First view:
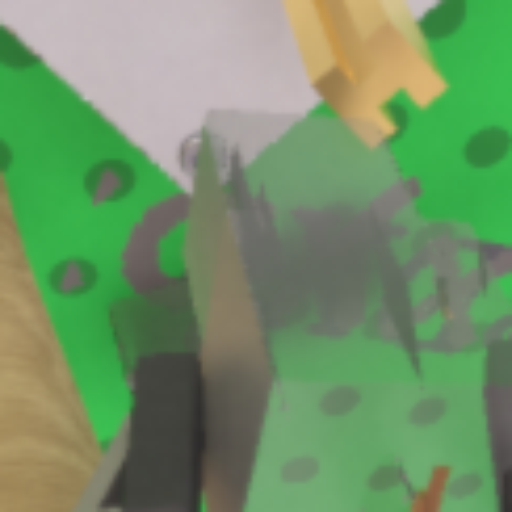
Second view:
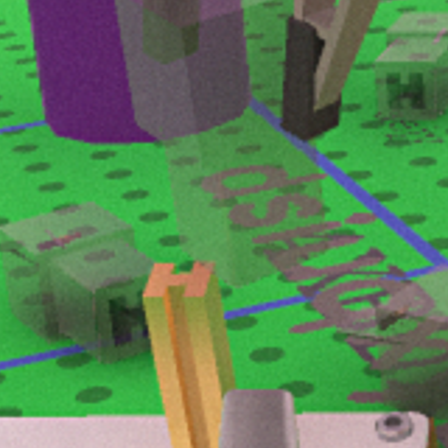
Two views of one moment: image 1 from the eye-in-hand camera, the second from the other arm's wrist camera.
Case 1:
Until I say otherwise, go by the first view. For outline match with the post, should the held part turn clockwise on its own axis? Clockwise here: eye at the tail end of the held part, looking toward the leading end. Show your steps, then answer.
Across its leading end, its midline runs from (192, 186) to (363, 196)
Matched to the post, that would run from (221, 137) to (333, 241)
So it's rolled about 40° anticlockwise
=> Yes

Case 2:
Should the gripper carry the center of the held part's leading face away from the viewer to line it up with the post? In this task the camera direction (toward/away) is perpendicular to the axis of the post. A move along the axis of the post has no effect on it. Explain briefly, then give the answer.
The first view: leading end at (279, 191), post at (379, 86)
The second view: leading end at (254, 250), post at (178, 279)
Let g be the gap along the axis, d the offset away from the first view's camera, and s the offset to the right in the first view
s ≈ -12.0 mm
In the first view it looks 4.9 mm out along the axis: 0.48 g + 0.87 d + 0.08 s = 4.9
In the second view it looks 2.2 mm out along the axis: 0.85 g + 0.41 d + 0.34 s = 2.2
Solving: g = 5.6 mm, d = 3.6 mm
=> No

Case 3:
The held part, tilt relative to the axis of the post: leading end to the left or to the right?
Left

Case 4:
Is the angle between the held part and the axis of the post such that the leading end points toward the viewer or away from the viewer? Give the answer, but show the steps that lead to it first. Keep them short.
Leading end at (279, 191)
30 mm back along its center line: (347, 399)
If it were straight, that would be at (331, 387)
The difference has a component of 16.5 px away from the viewer
At about 9.85 px/mm, that's 16.5 / 9.85 = 1.7 mm
Its tail end leans asin(1.7 / 30) = 3° that way, so its leading end points toward the viewer
=> Toward

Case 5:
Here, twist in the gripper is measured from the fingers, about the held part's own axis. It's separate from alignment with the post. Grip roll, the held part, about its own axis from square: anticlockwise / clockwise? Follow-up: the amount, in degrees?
14 degrees clockwise

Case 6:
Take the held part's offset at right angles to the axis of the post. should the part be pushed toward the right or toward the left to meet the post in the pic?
toward the right

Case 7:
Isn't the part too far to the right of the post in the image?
No

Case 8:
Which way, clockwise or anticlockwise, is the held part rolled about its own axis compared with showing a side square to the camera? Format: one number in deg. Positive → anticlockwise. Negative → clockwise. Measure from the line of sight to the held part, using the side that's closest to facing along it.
-26
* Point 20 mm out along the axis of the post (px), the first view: (424, 195)
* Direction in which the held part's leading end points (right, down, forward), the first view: [-0.18, -0.67, 0.72]
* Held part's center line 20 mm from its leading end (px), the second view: (237, 126)
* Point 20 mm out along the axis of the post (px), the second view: (157, 163)
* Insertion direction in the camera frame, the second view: [0.10, 0.84, 0.54]
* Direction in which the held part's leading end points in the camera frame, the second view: [0.09, 0.87, 0.49]
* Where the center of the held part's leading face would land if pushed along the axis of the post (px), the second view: (259, 281)
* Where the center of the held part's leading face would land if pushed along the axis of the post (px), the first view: (271, 162)

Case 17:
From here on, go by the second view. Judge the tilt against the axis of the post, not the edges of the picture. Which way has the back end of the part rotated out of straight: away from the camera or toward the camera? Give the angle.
Away from the camera, 4°

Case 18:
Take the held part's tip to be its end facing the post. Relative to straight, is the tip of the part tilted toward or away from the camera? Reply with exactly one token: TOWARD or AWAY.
TOWARD
